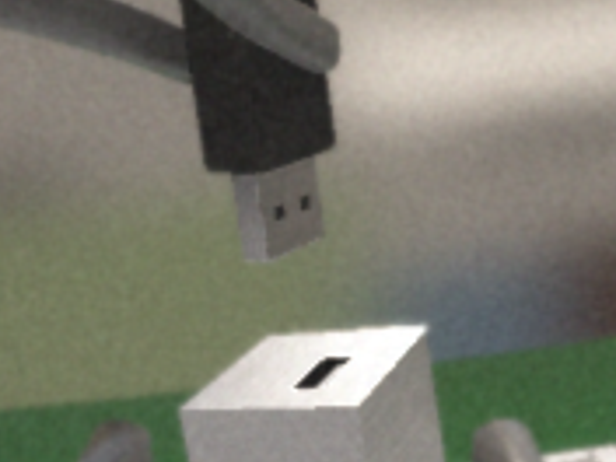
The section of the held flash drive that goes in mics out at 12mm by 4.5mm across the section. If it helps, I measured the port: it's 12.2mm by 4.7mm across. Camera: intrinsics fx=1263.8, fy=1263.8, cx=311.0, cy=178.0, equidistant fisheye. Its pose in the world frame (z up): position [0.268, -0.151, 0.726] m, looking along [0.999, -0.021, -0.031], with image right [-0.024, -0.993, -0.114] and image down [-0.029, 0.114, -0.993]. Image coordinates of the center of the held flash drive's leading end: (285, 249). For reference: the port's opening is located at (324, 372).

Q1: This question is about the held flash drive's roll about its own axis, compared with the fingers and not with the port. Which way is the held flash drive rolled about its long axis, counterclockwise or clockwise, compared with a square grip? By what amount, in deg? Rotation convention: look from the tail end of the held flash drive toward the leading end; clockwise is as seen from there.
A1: Clockwise, 18°
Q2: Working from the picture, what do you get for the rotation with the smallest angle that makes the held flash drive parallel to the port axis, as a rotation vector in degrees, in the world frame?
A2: [-1, 2, 0]
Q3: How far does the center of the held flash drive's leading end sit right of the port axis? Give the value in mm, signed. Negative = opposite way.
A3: -2
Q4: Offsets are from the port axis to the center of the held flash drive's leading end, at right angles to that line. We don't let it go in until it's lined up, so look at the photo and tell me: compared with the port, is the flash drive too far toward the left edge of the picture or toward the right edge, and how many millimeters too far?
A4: Toward the left edge, 2 mm
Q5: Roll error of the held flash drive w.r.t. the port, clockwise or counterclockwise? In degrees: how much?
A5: Clockwise, 18°
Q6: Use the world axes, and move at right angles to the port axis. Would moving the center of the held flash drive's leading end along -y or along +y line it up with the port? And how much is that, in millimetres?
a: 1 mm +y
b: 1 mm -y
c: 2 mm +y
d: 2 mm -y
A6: d
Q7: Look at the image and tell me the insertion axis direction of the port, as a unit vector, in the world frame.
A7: [0.12, -0.05, -0.99]
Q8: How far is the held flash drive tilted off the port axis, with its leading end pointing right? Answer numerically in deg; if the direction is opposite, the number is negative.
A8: -1
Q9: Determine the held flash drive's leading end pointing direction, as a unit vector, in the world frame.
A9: [0.15, -0.03, -0.99]
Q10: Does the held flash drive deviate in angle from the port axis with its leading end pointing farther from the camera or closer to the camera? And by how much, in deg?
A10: Farther, 2°
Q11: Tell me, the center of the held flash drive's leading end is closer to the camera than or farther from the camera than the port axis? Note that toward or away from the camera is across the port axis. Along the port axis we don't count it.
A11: Farther
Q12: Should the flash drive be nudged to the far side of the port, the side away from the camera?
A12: No
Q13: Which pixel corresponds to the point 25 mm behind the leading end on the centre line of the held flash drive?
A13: (258, 61)
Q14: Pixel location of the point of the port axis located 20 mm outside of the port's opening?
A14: (299, 226)
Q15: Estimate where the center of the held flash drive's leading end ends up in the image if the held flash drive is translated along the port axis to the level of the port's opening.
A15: (306, 369)
